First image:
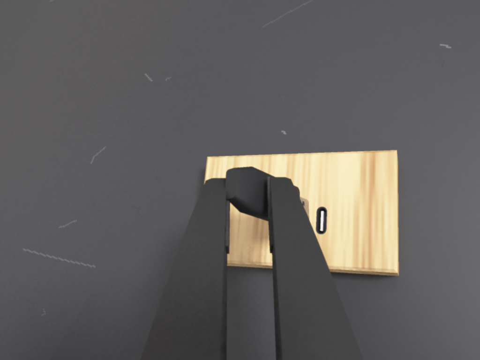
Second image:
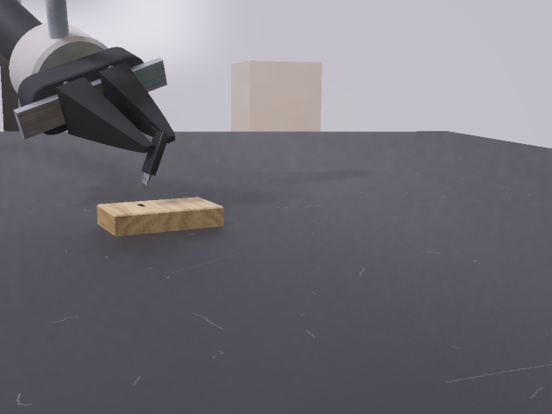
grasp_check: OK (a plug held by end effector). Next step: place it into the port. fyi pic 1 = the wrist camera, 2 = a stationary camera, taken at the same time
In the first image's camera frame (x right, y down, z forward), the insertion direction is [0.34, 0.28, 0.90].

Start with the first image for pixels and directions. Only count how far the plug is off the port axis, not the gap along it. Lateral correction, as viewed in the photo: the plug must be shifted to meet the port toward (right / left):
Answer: Right

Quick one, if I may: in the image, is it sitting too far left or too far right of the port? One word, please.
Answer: left

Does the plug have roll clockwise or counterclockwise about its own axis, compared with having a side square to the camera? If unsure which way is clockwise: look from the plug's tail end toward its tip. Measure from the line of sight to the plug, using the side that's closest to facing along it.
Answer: Counterclockwise

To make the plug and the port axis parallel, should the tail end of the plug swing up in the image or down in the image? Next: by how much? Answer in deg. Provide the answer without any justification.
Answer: 3° down

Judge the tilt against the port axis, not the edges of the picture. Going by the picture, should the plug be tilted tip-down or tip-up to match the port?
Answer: tip-up

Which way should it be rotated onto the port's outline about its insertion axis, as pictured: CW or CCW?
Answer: CW

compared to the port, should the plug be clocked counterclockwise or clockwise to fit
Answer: clockwise

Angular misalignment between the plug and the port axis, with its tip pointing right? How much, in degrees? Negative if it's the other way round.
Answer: 20
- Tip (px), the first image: [306, 212]
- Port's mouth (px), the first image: [321, 220]
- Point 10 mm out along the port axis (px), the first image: [315, 214]
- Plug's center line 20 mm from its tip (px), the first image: [265, 196]
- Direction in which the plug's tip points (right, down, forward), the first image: [0.65, 0.27, 0.71]
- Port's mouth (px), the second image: [141, 205]
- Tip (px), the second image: [144, 184]
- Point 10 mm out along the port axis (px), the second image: [141, 189]
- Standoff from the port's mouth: 13 mm
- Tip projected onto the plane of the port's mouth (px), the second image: [144, 205]
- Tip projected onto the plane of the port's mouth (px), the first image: [314, 220]

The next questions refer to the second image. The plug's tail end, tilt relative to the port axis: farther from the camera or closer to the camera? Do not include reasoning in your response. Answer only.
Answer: Farther

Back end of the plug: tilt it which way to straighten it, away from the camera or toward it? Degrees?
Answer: Toward the camera, 6°
